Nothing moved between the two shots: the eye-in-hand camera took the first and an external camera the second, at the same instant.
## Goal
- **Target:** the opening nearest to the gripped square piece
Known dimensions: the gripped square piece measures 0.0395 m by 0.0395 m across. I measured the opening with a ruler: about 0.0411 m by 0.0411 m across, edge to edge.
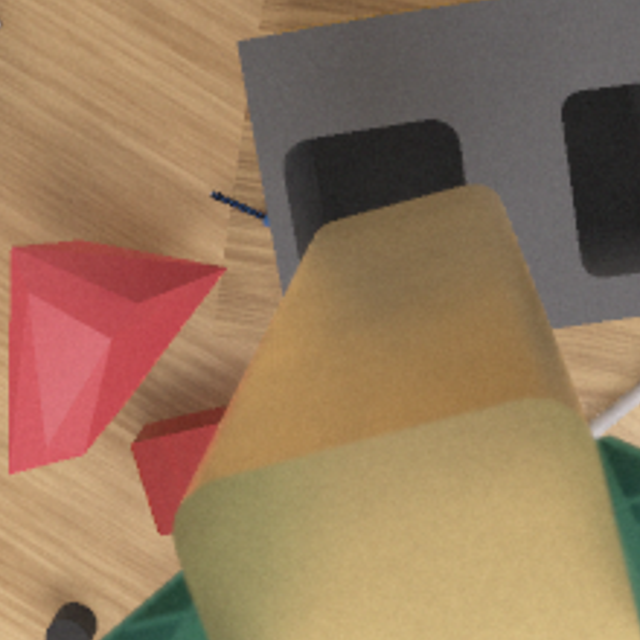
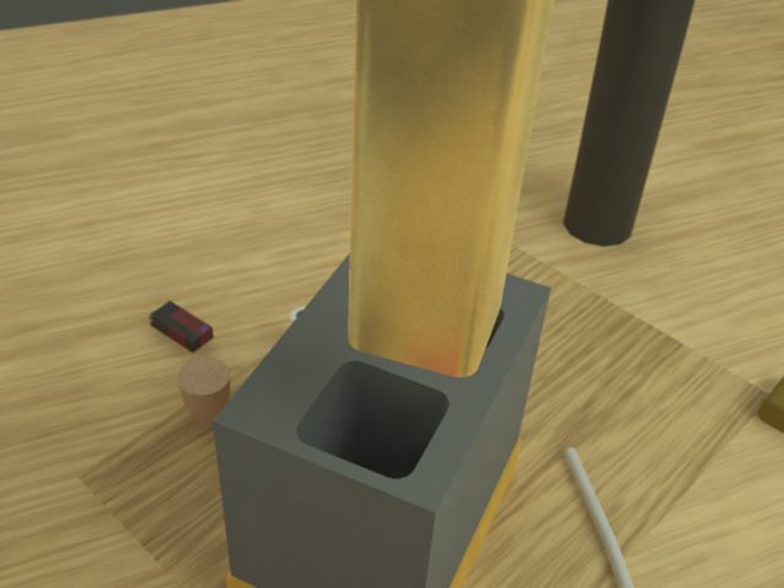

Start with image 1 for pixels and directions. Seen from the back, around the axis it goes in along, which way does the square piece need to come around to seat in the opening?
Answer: Clockwise
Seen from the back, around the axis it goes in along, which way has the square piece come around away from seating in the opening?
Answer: Counterclockwise
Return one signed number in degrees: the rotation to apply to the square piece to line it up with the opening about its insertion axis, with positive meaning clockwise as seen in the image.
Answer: 6.3
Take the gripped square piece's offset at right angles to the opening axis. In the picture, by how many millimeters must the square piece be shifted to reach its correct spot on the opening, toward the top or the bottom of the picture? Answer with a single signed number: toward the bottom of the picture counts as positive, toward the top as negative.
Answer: -10 mm
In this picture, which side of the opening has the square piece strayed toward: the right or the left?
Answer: It has strayed toward the right.
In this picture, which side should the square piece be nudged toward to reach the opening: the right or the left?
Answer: It should be nudged toward the left.
